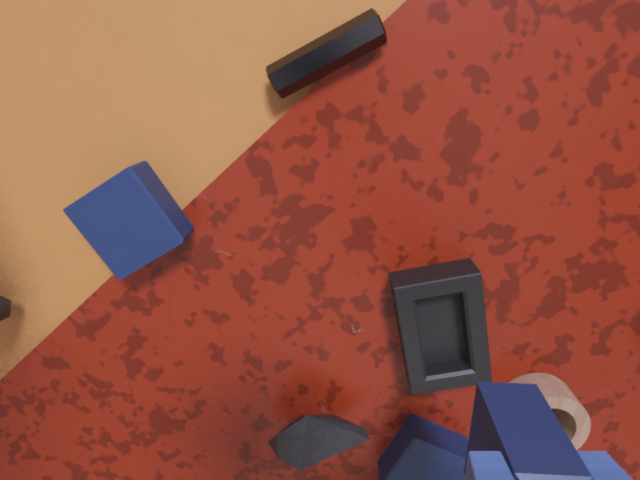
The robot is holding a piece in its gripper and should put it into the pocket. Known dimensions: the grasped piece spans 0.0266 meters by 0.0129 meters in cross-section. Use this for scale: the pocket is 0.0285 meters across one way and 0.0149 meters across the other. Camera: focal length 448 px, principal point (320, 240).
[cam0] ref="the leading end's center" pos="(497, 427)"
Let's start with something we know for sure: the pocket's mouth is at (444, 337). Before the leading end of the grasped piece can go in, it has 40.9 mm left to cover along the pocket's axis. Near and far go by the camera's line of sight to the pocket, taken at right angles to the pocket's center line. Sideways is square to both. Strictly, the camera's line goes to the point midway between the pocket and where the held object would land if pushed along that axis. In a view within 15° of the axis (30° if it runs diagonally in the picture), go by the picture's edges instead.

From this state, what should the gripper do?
Swing the piece's tail end 2.4 degrees right, pivoting on its leading end. Turn it 11.8 degrees counterclockwise, as seen from its tail end. Shift the piece 2.6 mm left. Then push it straight in.
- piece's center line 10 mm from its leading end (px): (511, 462)
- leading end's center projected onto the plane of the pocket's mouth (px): (452, 334)
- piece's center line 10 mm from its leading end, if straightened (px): (513, 461)
